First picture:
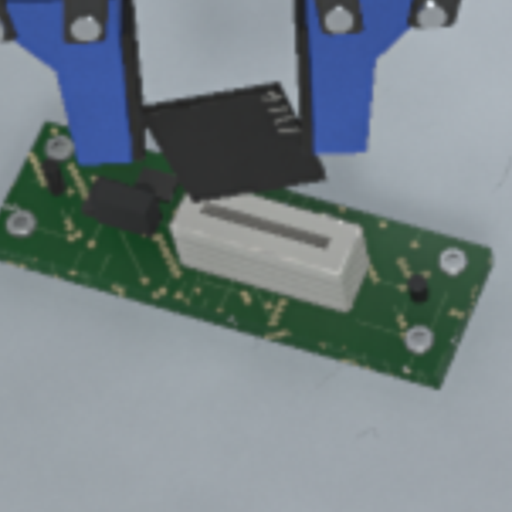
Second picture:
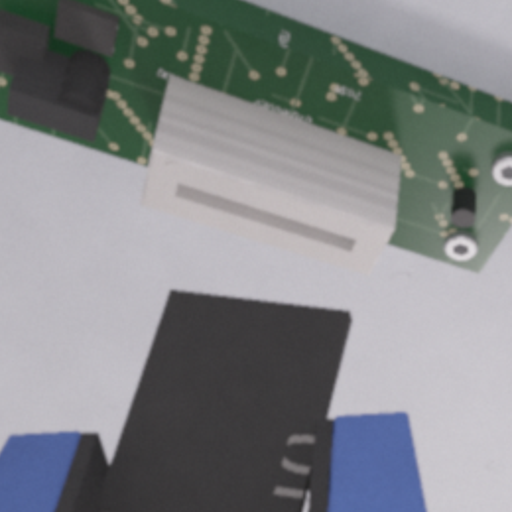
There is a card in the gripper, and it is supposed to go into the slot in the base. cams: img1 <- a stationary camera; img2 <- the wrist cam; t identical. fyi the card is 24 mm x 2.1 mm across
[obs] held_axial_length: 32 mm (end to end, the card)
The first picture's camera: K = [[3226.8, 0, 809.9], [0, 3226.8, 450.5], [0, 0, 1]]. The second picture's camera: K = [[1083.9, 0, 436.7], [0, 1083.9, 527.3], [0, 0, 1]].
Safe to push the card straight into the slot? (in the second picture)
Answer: Not yet. Swing the card's back end 6 deg right and 5 deg to the near side, pivoting on its leading end. Twist it 25 deg clockwise, as seen from its back end. Move the card 1.0 mm left and 0.5 mm to the near side. Then guide it straight in.
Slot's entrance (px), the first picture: (265, 225)
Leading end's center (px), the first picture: (259, 187)
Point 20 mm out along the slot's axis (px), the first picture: (249, 165)
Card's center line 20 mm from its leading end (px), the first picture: (228, 132)
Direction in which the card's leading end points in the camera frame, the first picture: [0.11, 0.39, 0.91]
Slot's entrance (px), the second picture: (267, 218)
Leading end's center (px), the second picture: (261, 303)
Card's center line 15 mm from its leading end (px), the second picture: (231, 403)
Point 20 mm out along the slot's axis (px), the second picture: (247, 338)
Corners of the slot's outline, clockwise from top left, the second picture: (178, 182), (356, 240), (350, 251), (174, 196)
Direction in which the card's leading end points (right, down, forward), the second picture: [0.18, -0.90, 0.40]
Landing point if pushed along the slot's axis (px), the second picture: (274, 222)
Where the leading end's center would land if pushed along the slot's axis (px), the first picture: (270, 228)
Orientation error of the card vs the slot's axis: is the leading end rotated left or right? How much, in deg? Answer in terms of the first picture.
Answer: Right, 8 deg
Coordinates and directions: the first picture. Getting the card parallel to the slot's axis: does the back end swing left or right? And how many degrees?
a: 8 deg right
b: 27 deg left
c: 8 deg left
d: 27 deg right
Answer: a
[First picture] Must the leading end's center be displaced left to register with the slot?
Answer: Yes
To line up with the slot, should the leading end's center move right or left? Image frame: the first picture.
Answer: Left
